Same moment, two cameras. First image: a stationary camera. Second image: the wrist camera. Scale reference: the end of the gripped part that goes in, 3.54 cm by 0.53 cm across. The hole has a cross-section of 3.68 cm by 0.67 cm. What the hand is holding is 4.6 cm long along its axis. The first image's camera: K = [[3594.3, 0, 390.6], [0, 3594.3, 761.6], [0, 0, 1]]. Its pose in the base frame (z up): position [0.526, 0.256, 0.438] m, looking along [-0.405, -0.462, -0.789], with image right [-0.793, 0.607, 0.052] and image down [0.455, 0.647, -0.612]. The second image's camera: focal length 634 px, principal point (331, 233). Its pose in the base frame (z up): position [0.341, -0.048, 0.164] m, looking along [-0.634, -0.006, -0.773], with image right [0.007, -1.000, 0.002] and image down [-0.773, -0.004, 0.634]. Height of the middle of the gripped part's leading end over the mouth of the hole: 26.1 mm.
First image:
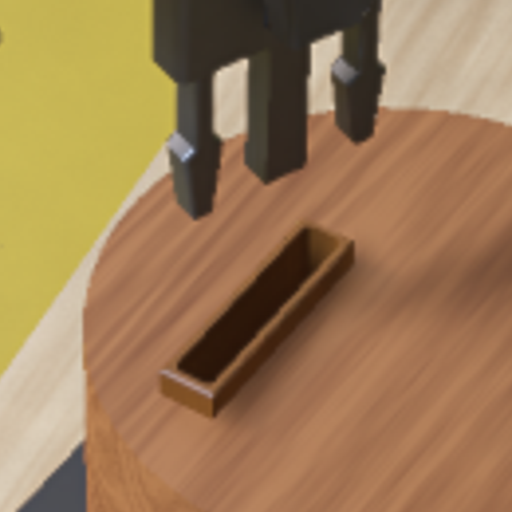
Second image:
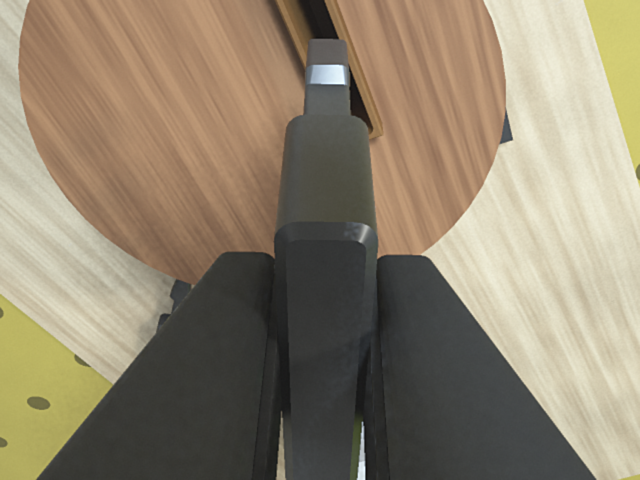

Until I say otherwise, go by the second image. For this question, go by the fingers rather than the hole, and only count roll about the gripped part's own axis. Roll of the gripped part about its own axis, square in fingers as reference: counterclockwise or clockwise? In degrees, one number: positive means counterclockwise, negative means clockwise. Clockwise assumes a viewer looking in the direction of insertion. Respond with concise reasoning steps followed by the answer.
Across its leading end, its midline runs from (308, 140) to (343, 141)
Square in the fingers, that would run from (308, 140) to (343, 141)
So it's rolled about 0°
Final answer: 0

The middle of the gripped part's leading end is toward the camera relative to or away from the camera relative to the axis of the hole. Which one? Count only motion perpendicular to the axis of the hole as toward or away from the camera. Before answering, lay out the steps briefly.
The second image: leading end at (325, 141), hole at (325, 55)
The first image: leading end at (275, 168), hole at (259, 303)
Let g be the gap along the axis, d the offset away from the second image's camera, and s the offset to the right in the second image
s ≈ 0.1 mm
In the second image it looks 12.4 mm out along the axis: 0.4 g + 0.92 d = 12.4
In the first image it looks 19.4 mm out along the axis: 0.71 g + 0.43 d + 0.56 s = 19.4
Solving: g = 25.9 mm, d = 2.2 mm
Final answer: away

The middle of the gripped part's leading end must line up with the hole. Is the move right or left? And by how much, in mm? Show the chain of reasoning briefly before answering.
Leading end at (325, 141), hole at (325, 55)
Gap along the axis ≈ 26.1 mm
Pushed straight in, it lands at (326, 66)
Its miss has a component of 0.7 px right
Scale that way ≈ 5.5 px/mm
Offset = 0.7 / 5.5 = 0.1 mm
Final answer: 0.1 mm left

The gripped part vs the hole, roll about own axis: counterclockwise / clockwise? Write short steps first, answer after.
Across its leading end, its midline runs from (308, 140) to (343, 141)
Matched to the hole, that would run from (309, 146) to (342, 135)
So it's rolled about 22° clockwise
Final answer: clockwise

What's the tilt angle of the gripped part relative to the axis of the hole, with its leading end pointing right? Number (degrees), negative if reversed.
0
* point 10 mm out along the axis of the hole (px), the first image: (260, 255)
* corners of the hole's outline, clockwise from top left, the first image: (306, 223), (343, 241), (210, 386), (172, 367)
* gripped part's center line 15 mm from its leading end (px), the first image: (278, 88)
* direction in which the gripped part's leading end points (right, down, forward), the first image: [-0.05, 0.61, 0.79]
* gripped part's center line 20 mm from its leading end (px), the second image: (324, 223)
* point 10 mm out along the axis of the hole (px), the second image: (325, 80)
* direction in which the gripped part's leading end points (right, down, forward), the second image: [0.00, -0.63, 0.77]
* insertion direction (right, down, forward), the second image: [0.00, -0.63, 0.77]
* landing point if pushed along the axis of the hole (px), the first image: (270, 297)
